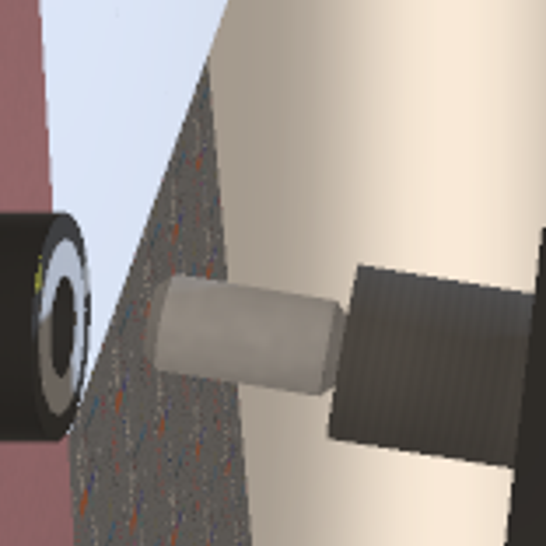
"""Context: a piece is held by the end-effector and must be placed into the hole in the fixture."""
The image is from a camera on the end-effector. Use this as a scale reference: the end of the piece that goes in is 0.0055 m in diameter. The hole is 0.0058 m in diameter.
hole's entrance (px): (62, 326)
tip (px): (151, 319)
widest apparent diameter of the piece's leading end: 69 px
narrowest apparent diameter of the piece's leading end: 8 px
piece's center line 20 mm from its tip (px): (497, 376)
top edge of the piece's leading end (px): (158, 285)
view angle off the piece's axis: 83°
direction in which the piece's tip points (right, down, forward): [-0.98, -0.17, -0.06]
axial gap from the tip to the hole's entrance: 5 mm
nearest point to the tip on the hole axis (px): (149, 326)
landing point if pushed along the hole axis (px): (64, 319)
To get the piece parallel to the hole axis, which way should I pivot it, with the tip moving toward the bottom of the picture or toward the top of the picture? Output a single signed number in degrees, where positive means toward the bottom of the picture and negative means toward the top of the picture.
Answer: +9
